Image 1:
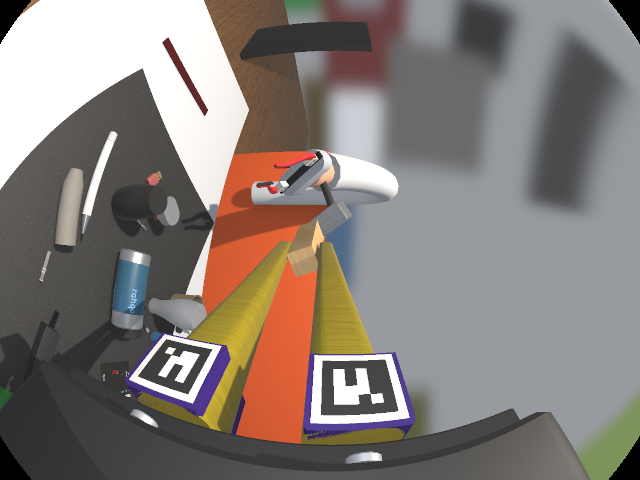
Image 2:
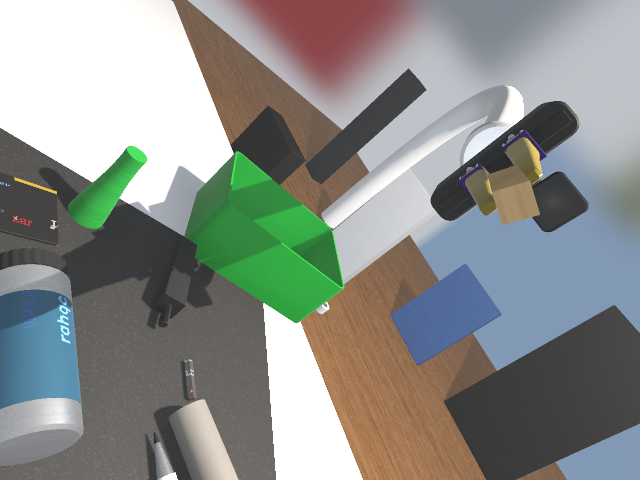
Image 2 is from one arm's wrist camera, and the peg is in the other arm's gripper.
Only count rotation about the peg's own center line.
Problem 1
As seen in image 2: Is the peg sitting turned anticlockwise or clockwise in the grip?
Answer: clockwise
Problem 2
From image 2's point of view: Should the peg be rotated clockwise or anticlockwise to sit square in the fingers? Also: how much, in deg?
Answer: anticlockwise, 21°
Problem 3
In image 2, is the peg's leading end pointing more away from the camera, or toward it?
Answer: toward
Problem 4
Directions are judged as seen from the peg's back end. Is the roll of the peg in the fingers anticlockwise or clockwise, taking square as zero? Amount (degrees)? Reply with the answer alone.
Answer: anticlockwise, 21°
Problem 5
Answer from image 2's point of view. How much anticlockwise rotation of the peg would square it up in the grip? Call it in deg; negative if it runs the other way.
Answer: 21
